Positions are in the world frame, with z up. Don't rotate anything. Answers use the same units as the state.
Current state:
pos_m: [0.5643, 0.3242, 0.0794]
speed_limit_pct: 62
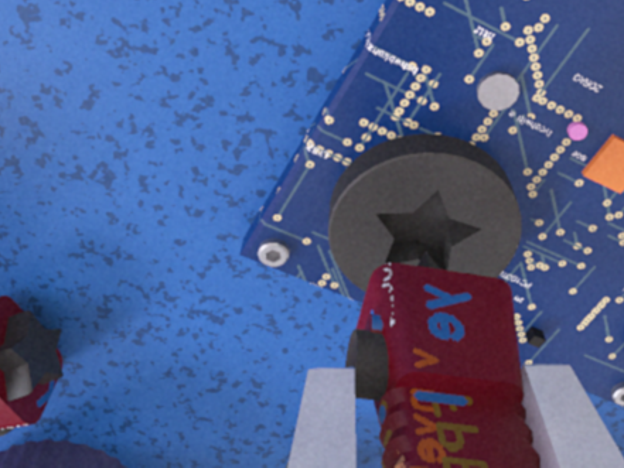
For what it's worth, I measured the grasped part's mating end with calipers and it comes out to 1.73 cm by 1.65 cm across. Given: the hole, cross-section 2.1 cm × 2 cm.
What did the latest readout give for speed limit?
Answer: 62%
